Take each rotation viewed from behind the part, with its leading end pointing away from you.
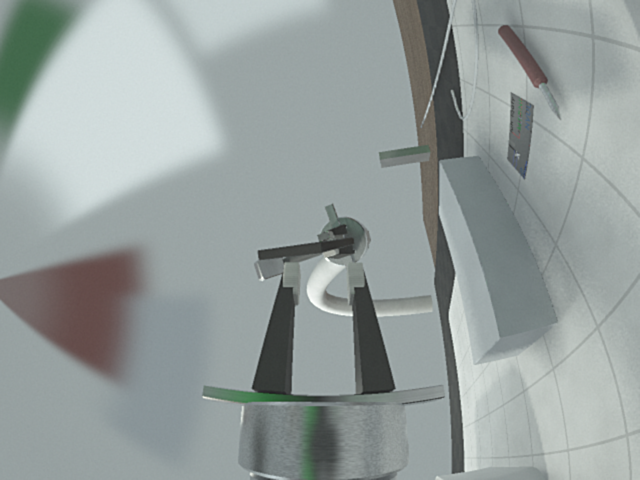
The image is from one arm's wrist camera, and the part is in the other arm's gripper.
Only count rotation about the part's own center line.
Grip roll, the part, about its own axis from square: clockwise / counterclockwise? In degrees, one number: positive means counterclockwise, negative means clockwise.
+12
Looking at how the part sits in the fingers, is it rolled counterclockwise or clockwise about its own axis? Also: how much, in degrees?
12° counterclockwise
